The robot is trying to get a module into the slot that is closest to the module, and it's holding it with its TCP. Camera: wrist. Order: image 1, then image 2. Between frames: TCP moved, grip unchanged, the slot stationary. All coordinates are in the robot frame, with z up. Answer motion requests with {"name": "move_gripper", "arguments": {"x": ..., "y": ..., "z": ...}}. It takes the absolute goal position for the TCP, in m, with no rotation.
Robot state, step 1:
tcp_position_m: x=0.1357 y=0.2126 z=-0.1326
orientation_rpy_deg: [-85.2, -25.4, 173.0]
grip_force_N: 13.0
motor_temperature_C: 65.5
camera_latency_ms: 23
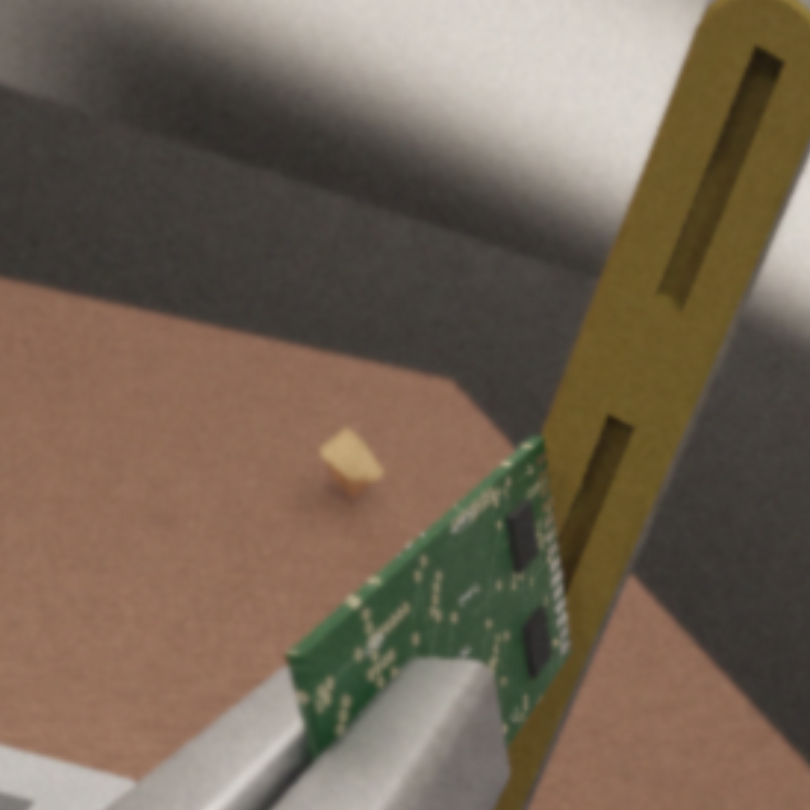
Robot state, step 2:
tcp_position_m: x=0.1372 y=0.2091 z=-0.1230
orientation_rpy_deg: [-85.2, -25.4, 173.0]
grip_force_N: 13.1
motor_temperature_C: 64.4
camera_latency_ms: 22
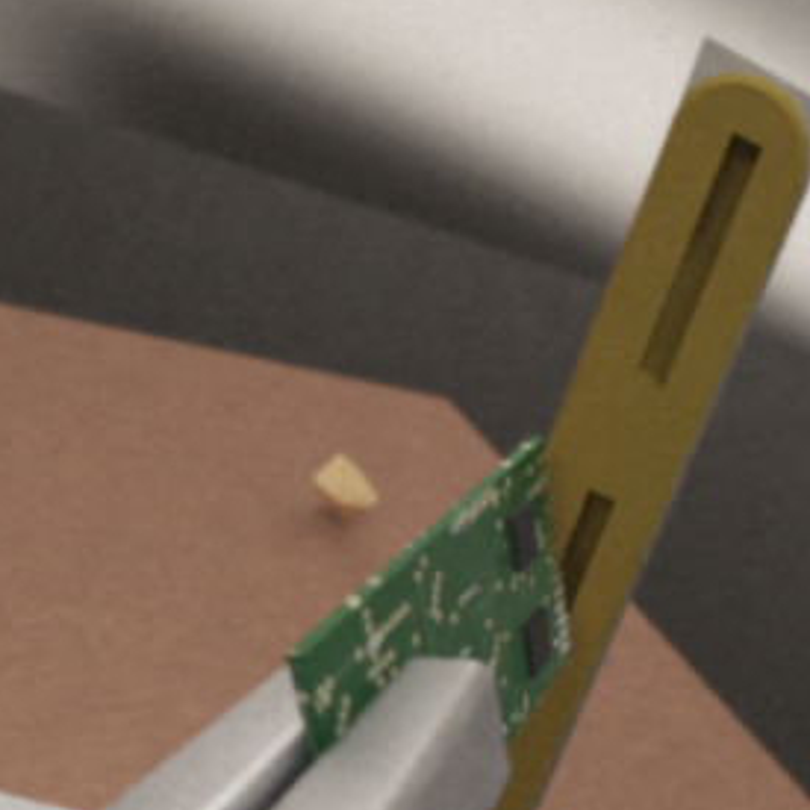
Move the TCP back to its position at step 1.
{"name": "move_gripper", "arguments": {"x": 0.1357, "y": 0.2126, "z": -0.1326}}

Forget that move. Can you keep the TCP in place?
{"name": "move_gripper", "arguments": {"x": 0.1372, "y": 0.2091, "z": -0.1230}}
